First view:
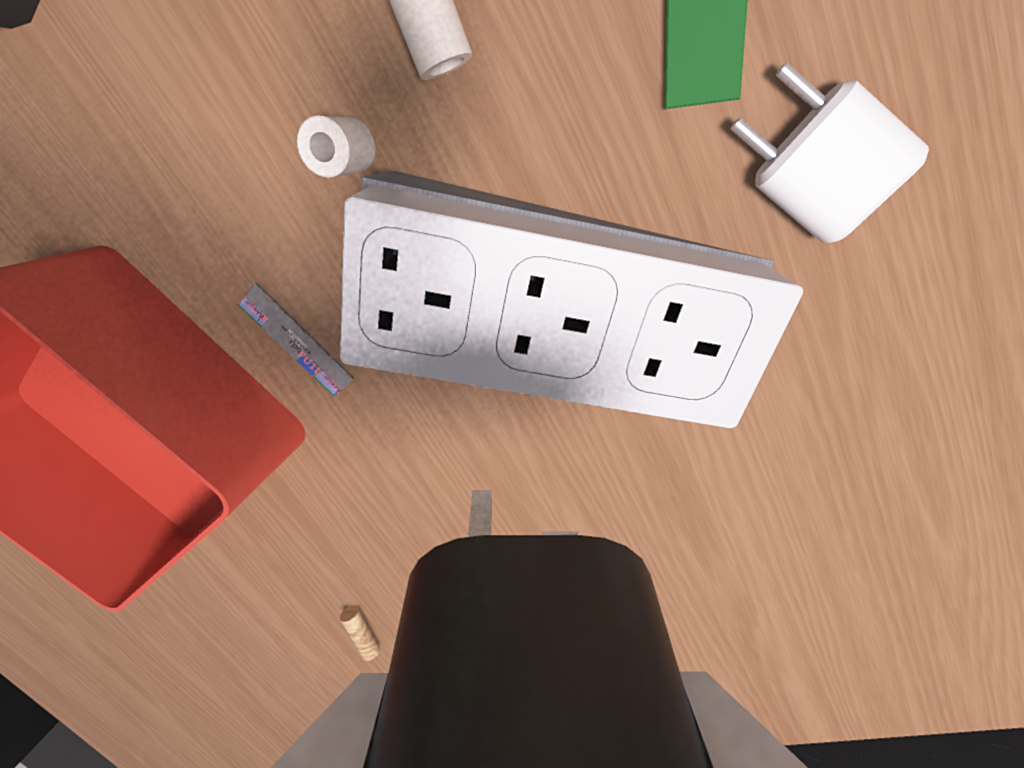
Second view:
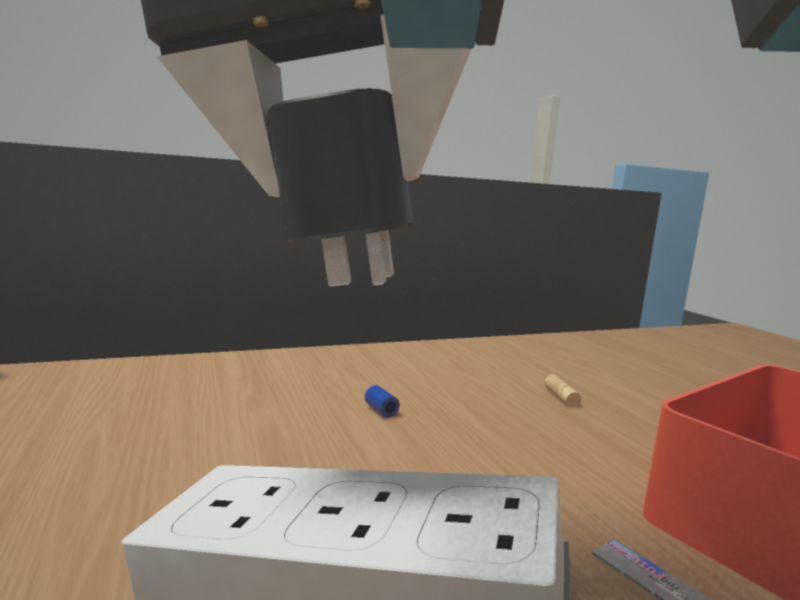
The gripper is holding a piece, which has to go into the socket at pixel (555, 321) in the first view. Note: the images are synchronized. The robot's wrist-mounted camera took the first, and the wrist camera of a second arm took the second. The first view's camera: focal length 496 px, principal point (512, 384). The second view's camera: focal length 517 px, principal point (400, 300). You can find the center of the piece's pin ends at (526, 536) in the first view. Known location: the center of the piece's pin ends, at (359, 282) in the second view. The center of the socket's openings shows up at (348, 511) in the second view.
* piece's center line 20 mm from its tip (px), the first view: (529, 616)
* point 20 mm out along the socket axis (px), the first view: (560, 345)
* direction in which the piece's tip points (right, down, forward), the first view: [0.00, -0.49, 0.87]
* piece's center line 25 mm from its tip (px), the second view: (350, 215)
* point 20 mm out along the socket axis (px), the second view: (340, 461)
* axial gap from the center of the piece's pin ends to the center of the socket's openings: 82 mm
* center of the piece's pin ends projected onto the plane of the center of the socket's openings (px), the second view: (387, 483)
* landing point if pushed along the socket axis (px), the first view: (520, 368)
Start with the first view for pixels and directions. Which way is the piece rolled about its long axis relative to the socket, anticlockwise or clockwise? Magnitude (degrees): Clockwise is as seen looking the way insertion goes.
11° anticlockwise
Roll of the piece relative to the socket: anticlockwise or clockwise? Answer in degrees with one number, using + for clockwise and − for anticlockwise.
-11
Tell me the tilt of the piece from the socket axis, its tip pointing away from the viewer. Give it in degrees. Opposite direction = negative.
0
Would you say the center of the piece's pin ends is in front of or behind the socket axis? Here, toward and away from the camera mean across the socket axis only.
behind
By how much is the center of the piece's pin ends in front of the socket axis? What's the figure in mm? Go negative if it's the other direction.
-17
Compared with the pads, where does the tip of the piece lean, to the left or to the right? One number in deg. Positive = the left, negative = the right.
0
